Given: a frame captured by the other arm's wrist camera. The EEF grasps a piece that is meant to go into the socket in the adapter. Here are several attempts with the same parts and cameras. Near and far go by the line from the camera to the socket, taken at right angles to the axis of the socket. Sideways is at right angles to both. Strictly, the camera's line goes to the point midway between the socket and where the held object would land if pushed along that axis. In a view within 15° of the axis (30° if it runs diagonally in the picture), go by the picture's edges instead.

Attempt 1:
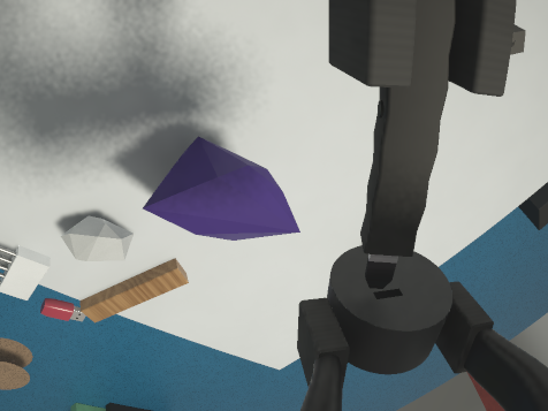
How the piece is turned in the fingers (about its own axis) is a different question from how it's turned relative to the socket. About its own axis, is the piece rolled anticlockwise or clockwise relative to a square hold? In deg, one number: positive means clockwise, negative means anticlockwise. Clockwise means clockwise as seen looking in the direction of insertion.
16
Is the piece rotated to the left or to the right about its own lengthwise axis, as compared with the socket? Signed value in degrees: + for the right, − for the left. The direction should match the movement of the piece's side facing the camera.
-16

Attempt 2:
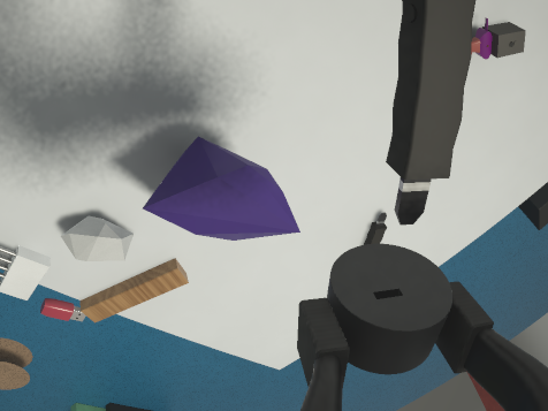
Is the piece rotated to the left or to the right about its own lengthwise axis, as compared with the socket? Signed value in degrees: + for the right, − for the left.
0

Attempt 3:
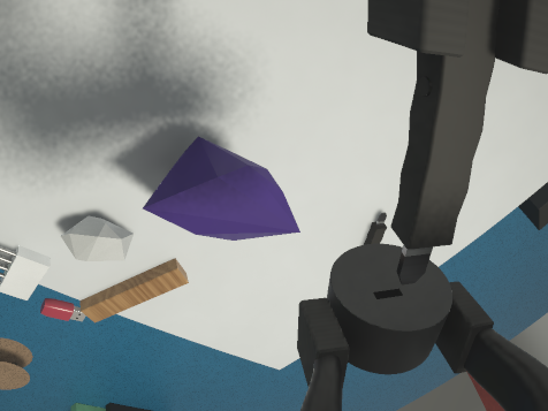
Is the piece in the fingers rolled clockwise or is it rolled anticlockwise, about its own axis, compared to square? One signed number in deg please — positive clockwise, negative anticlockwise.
0
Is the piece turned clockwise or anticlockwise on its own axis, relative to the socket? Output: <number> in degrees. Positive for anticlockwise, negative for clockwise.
0

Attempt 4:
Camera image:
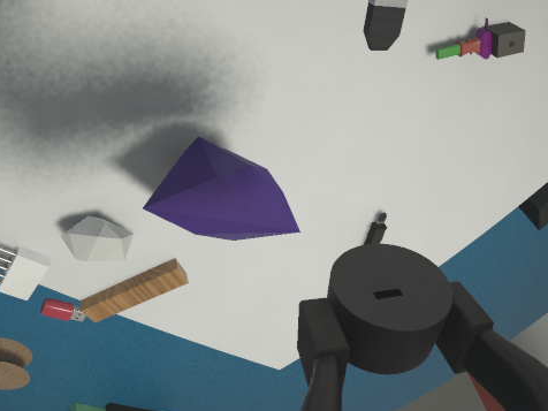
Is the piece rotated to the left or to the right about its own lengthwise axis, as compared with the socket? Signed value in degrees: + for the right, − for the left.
12

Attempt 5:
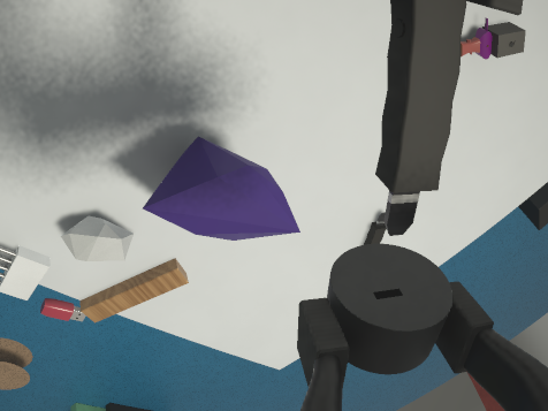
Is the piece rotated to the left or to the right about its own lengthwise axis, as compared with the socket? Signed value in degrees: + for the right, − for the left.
0

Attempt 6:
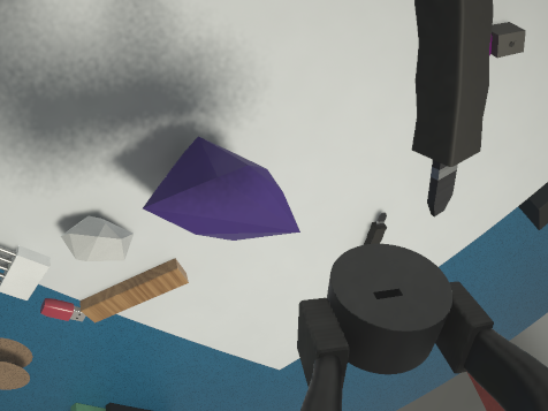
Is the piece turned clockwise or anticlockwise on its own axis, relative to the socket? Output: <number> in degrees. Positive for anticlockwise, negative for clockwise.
24

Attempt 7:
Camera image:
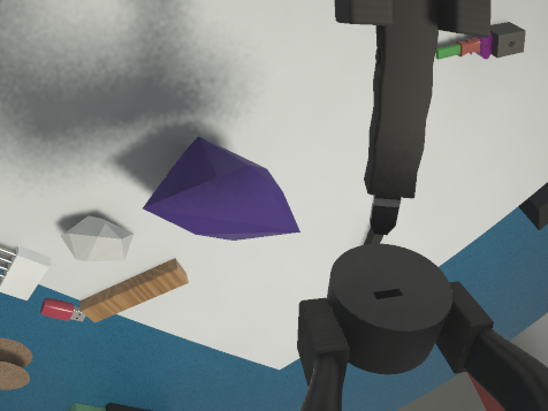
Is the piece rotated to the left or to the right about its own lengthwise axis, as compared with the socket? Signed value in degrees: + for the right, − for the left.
-16

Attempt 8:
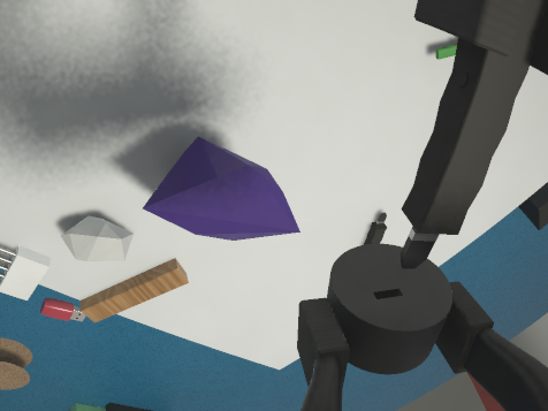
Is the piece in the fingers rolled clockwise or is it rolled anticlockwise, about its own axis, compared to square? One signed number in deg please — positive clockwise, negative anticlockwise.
0
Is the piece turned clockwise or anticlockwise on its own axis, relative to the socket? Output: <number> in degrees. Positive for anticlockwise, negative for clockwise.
0
